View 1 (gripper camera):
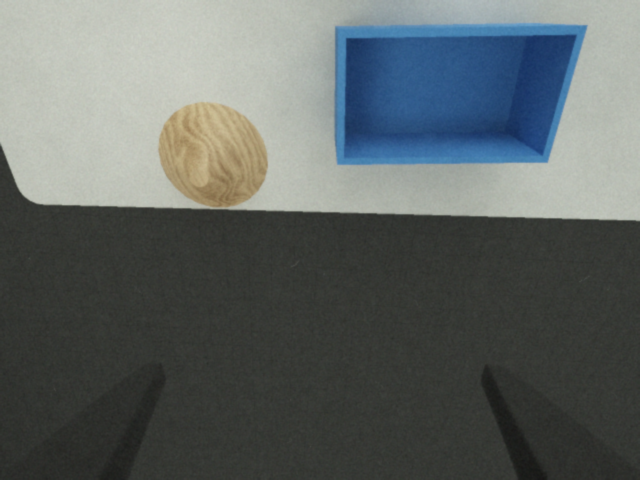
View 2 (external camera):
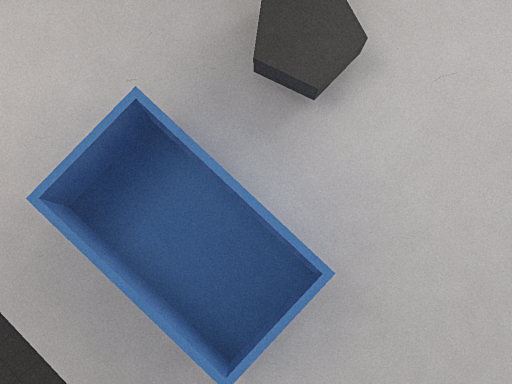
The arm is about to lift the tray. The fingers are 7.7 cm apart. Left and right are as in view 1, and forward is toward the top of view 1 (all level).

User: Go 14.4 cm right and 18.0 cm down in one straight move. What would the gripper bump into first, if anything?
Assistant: The tray
